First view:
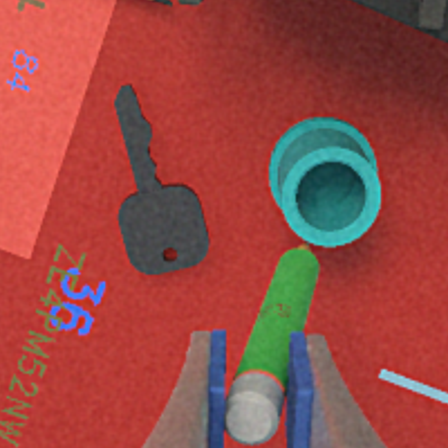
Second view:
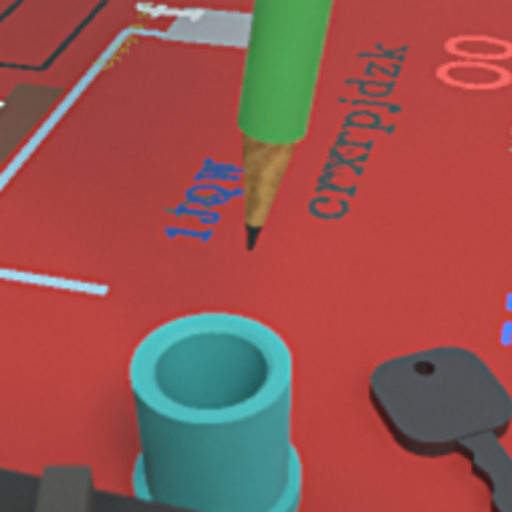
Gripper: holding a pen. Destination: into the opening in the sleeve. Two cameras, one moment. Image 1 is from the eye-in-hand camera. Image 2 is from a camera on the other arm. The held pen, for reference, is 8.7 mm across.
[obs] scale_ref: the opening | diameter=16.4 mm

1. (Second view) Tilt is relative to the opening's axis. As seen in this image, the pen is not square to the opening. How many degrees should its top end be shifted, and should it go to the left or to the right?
9 degrees, to the left
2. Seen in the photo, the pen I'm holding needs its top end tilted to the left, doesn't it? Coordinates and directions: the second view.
Yes
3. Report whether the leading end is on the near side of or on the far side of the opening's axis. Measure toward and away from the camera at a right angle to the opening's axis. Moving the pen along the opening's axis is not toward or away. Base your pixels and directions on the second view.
far side
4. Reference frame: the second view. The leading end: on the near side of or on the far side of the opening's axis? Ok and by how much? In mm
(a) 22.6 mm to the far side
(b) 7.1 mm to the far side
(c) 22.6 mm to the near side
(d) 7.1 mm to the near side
b
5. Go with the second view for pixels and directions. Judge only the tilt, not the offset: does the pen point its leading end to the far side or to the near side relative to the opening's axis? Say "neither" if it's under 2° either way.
neither
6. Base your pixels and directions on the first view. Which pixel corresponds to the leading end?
(306, 243)
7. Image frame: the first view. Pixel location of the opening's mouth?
(331, 197)
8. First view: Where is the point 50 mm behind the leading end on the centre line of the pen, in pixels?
(281, 321)
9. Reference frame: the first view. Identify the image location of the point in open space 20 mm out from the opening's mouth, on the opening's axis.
(339, 220)
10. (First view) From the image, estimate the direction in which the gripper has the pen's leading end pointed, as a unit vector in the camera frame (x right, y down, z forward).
[0.16, -0.41, 0.90]
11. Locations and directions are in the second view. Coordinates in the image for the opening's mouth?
(210, 365)
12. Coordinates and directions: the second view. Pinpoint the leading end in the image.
(250, 249)
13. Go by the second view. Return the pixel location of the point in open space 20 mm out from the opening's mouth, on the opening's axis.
(204, 250)
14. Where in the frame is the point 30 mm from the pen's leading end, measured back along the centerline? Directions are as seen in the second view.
(287, 31)
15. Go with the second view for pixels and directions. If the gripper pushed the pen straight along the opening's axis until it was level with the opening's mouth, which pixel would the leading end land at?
(251, 331)
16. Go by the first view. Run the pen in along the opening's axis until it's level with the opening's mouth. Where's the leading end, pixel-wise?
(302, 225)
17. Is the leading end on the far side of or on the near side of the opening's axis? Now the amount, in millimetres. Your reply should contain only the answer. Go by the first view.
far side, 4.3 mm
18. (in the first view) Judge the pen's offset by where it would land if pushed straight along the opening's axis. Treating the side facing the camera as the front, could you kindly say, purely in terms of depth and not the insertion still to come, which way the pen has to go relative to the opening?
Toward the front
